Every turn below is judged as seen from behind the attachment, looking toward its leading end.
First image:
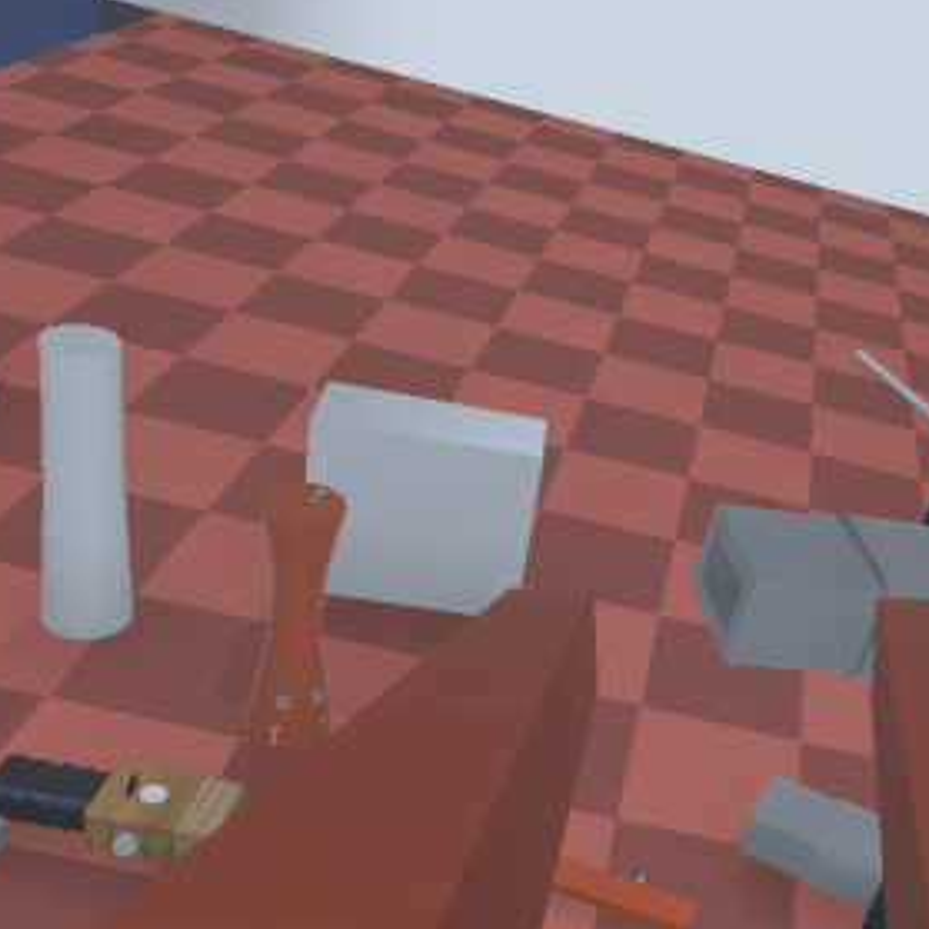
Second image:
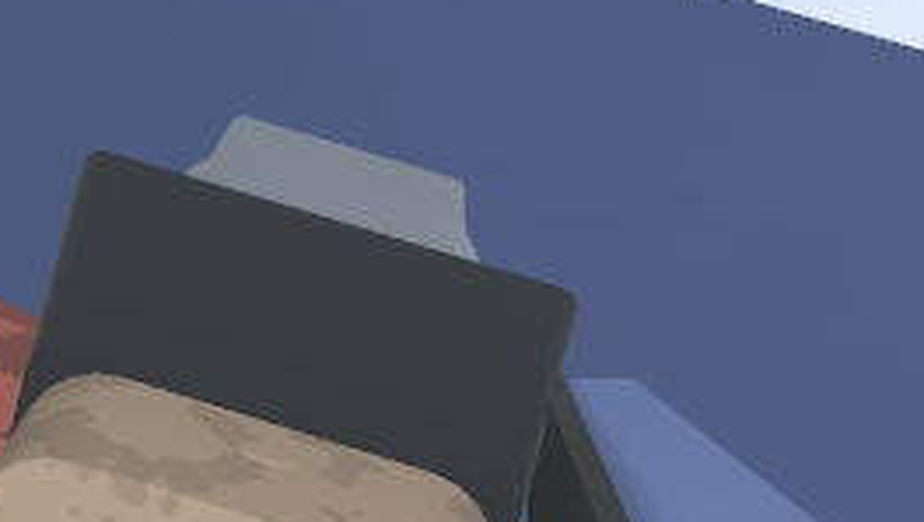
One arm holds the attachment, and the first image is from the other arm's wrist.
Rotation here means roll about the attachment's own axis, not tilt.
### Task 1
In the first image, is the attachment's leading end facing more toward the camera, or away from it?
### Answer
toward
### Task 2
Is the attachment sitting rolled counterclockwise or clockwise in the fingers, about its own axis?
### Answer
clockwise
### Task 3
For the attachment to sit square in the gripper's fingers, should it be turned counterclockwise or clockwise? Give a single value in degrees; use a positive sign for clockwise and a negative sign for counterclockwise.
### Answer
-15
